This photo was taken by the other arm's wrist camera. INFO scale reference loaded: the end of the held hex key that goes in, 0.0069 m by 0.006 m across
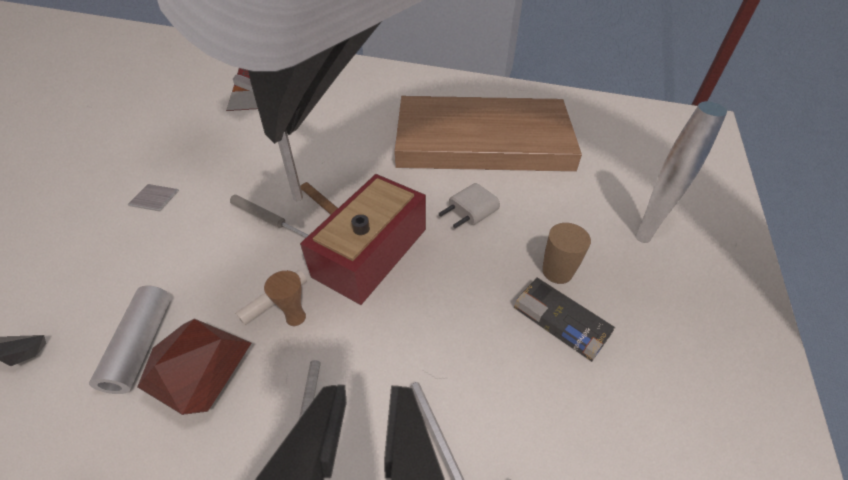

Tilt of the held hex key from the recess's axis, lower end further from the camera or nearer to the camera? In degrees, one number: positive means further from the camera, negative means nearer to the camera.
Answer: -2.3

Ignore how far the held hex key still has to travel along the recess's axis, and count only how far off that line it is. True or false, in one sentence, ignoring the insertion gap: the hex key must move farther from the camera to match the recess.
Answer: False, it must not move farther from the camera.

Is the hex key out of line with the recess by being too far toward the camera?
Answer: No

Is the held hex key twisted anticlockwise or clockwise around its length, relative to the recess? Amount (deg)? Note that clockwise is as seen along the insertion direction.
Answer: Unclear from this view: somewhere between 21.0 degrees clockwise and 14.0 degrees anticlockwise. I'd look again from closer, or from another side.
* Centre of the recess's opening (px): (359, 220)
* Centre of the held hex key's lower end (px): (298, 198)
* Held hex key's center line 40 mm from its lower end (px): (285, 150)
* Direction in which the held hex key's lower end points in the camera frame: [-0.02, 0.70, 0.71]
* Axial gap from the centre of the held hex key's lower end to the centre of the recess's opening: 20.5 mm
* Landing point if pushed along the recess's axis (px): (304, 219)
